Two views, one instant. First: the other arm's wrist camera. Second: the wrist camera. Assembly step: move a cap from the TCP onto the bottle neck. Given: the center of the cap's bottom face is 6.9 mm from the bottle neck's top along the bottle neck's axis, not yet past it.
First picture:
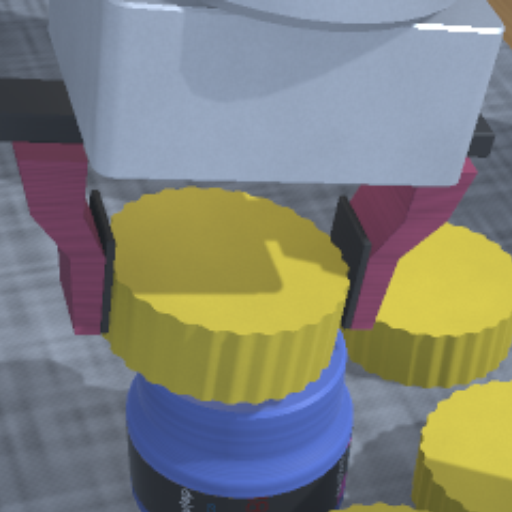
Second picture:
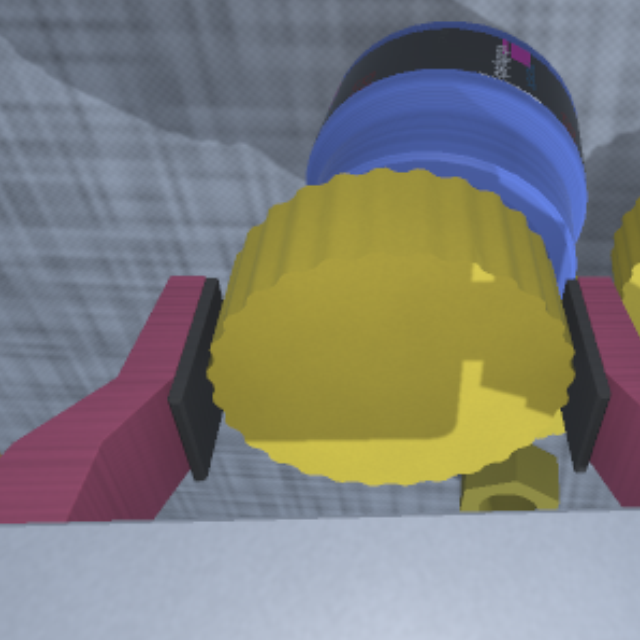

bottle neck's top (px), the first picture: (242, 343)
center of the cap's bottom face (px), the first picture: (217, 326)
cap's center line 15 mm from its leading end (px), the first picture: (225, 273)
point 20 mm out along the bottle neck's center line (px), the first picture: (243, 275)
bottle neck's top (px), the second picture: (435, 273)
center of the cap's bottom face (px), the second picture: (395, 299)
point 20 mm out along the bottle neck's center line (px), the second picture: (424, 357)
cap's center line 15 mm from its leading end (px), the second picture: (395, 366)
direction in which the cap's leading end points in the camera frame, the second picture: [-0.06, -0.63, 0.78]
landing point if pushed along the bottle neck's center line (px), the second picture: (400, 273)
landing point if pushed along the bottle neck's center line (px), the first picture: (217, 348)
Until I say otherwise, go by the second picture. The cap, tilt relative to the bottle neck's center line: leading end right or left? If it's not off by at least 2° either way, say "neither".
left
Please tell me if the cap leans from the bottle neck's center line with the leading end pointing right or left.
left
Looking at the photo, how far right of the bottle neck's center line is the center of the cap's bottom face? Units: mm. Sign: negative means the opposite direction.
-6
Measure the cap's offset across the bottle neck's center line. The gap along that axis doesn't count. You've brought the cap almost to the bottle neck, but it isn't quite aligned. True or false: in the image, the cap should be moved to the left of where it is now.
False
